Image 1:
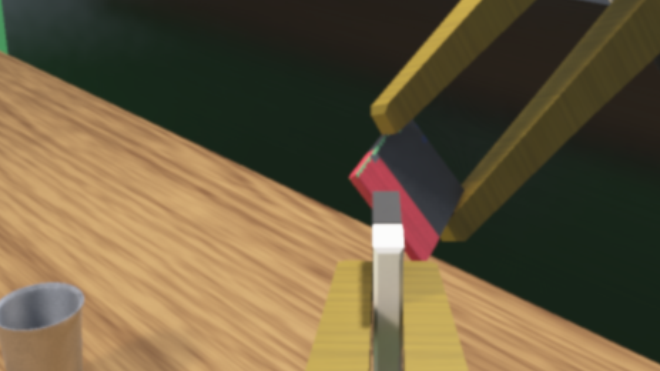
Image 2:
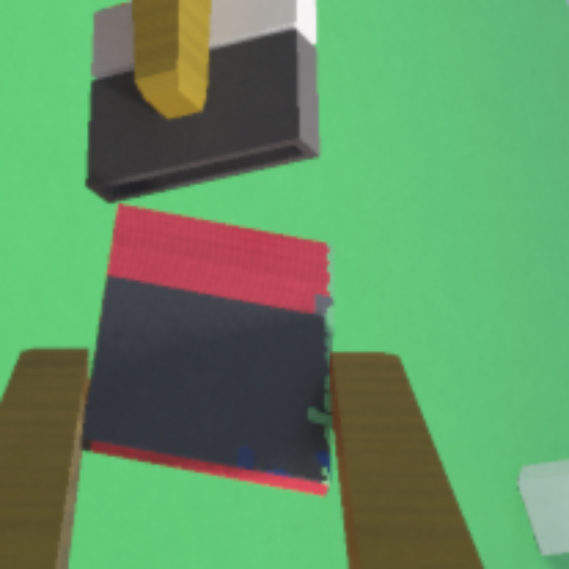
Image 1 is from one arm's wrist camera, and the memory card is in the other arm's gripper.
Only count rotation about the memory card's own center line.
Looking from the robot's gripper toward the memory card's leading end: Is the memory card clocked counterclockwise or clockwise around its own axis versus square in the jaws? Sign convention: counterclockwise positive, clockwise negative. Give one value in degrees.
-10.4
